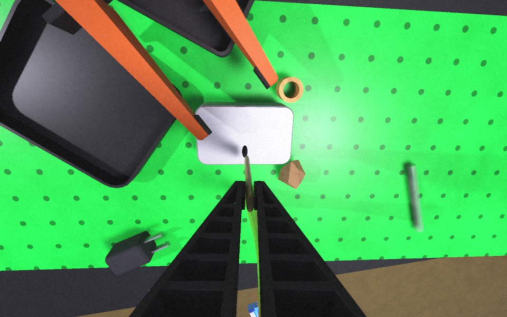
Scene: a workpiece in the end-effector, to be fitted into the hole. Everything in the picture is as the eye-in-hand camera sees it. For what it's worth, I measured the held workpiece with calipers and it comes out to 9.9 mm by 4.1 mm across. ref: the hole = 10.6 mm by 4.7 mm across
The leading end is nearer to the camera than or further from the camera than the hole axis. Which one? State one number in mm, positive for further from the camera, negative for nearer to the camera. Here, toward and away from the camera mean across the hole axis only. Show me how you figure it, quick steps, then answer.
Leading end at [247, 161], hole at [244, 151]
Gap along the axis ≈ 16.1 mm
Pushed straight in, it lands at [245, 155]
Its miss has a component of 3.6 px further from the camera
Scale that way ≈ 1.18 px/mm
Offset = 3.6 / 1.18 = 3.1 mm
Answer: 3.1
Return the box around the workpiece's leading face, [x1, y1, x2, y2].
[244, 156, 249, 167]
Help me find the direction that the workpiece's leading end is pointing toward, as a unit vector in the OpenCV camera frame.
[-0.05, -0.32, 0.95]
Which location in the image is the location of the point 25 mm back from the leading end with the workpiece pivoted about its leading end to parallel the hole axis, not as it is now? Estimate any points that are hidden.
[249, 174]
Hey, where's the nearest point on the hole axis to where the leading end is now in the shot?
[245, 157]
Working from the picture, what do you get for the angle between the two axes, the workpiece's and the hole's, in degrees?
2
